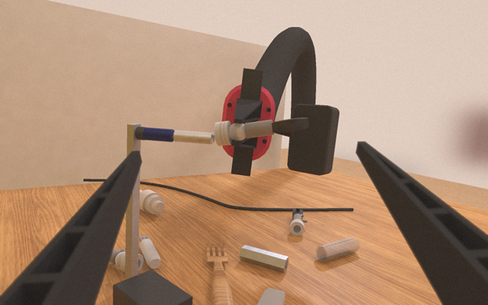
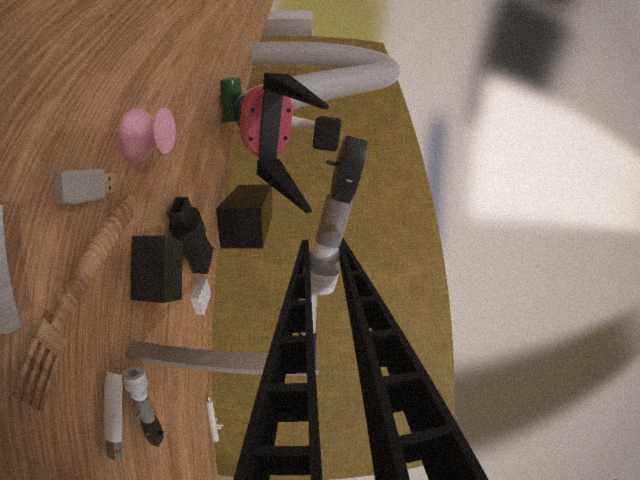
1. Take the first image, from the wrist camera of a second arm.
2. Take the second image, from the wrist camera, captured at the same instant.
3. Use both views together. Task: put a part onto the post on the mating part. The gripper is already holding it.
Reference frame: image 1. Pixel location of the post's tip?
(214, 138)

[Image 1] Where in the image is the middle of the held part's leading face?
(217, 134)

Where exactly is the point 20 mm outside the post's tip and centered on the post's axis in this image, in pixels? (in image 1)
(241, 140)

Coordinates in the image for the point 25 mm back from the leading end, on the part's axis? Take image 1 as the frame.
(251, 130)

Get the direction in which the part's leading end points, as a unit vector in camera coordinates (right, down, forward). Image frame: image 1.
[-0.97, 0.11, 0.19]

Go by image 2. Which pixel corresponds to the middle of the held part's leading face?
(316, 284)

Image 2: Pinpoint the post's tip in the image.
(308, 287)

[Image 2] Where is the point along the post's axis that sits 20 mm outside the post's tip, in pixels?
(309, 249)

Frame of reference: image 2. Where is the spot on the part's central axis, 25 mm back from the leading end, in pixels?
(330, 233)

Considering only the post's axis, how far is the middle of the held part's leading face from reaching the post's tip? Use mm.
2.2 mm

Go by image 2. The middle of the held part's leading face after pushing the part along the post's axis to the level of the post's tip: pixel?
(315, 287)

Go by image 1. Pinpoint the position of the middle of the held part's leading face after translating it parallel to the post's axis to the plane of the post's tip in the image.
(214, 134)

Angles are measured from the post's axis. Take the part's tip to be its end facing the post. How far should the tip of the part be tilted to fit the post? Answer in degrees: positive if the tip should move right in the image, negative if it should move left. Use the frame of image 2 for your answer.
+11°

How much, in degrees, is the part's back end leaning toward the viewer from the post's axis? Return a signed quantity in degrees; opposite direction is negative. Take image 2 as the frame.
-6

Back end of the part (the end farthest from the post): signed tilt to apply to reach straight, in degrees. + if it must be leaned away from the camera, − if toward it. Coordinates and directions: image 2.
-6°

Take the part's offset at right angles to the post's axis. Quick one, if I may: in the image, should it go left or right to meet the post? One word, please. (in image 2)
left

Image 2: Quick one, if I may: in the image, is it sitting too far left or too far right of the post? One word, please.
right

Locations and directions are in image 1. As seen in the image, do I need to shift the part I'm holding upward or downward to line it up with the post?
downward

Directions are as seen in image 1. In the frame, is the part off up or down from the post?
up

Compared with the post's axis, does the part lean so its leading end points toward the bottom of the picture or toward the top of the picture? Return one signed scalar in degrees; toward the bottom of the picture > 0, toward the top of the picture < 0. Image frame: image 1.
11
